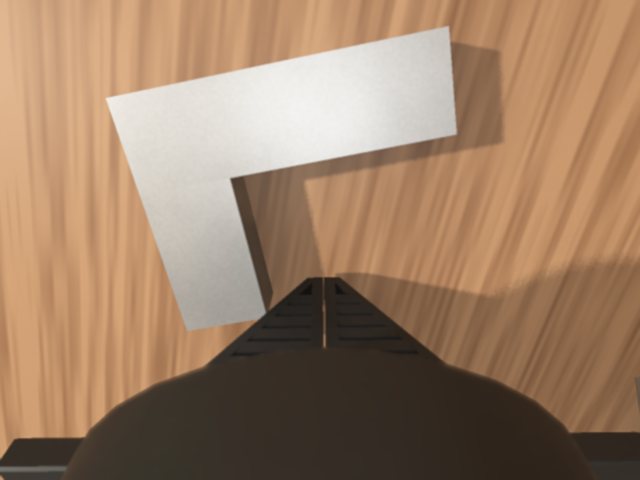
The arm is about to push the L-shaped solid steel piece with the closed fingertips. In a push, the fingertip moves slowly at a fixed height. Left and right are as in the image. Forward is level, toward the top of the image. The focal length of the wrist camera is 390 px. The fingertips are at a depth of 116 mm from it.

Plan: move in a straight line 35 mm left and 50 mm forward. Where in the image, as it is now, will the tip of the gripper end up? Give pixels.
[187, 116]

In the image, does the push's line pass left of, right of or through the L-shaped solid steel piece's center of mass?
Left of it

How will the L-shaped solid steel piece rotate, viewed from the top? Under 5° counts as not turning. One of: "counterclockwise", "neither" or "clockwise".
clockwise

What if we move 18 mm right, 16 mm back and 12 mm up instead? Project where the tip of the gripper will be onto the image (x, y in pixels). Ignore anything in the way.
[388, 363]
